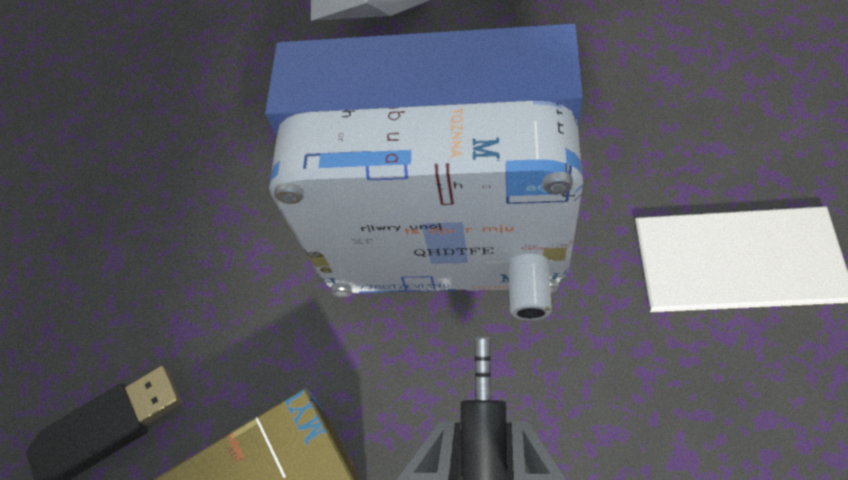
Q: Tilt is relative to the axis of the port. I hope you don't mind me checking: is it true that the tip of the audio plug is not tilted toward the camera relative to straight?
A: No

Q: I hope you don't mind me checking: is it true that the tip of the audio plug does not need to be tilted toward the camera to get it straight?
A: Yes

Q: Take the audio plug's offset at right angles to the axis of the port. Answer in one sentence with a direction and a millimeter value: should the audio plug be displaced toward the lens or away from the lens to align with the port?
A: It should be displaced 12.8 mm away from the lens.

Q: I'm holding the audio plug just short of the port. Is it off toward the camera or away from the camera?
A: It's off toward the camera.

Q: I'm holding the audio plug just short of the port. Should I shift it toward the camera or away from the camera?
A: I should shift it away from the camera.

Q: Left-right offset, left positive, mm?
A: 11.3 mm

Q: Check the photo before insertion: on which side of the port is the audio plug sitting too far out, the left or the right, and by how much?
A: The left, 11.3 mm
